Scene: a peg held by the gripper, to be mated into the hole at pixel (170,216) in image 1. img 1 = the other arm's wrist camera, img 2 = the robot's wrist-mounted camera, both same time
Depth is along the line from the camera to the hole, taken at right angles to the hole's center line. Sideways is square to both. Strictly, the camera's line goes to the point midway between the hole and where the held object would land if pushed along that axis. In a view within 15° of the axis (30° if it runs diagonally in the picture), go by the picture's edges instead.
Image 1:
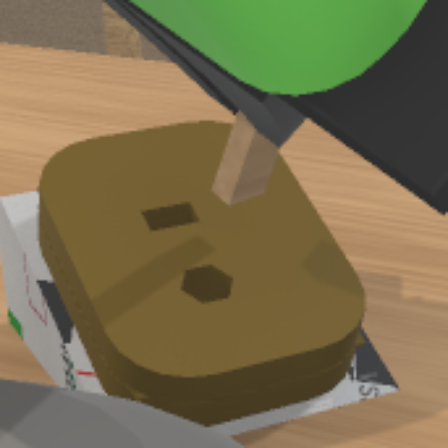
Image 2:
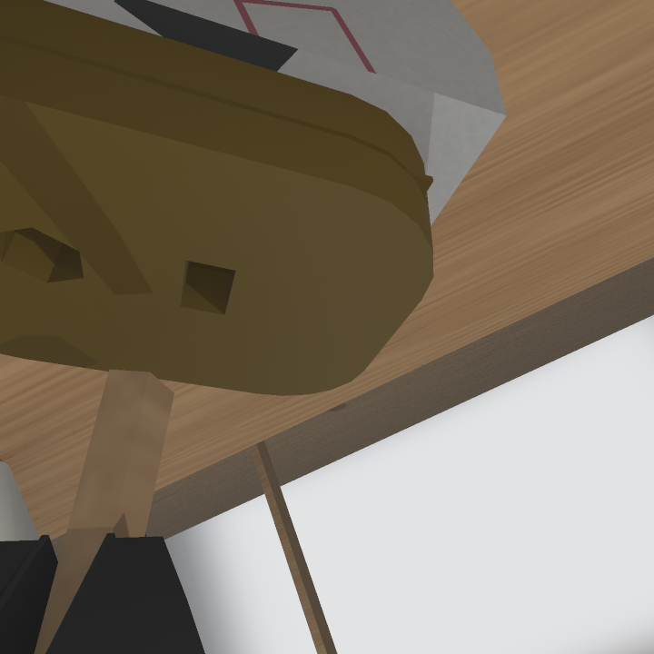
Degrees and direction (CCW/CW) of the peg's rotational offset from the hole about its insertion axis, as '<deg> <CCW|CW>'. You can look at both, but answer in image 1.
19 CCW
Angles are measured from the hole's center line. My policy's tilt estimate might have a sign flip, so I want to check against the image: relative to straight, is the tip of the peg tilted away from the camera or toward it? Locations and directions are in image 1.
The tip is tilted toward the camera.
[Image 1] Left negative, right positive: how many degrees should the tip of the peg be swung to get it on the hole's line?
9°
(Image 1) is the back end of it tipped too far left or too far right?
right
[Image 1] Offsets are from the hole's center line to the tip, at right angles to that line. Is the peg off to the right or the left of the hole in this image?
The right
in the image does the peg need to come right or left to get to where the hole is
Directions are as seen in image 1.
left
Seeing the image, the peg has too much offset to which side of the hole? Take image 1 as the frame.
The right
